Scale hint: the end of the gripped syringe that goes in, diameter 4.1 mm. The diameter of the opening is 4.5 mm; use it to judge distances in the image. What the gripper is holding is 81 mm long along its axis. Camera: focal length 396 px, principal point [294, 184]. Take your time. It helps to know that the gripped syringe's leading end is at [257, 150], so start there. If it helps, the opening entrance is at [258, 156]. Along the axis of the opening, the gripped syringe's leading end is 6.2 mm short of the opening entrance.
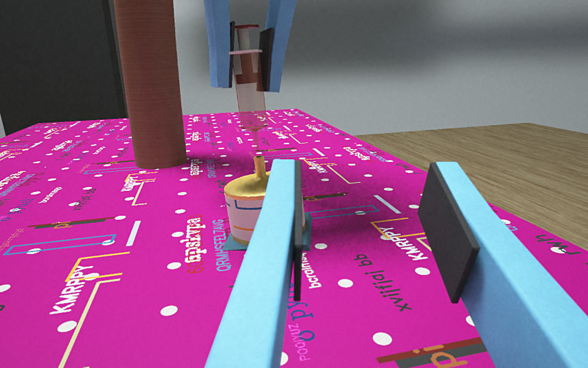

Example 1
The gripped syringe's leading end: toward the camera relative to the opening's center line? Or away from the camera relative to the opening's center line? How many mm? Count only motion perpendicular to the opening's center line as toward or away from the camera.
Hard to tell from this view: somewhere between 14 mm toward and 0 mm. A closer look or another angle would help.
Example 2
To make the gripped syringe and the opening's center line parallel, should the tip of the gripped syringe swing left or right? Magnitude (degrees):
Right, 0.9 degrees
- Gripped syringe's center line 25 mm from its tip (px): [252, 114]
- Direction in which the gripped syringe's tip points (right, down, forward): [0.09, 0.95, 0.29]
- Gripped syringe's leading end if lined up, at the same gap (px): [257, 148]
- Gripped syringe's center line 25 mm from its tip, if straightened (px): [252, 114]
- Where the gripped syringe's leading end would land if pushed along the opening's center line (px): [258, 158]
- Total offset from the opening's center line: 8 mm
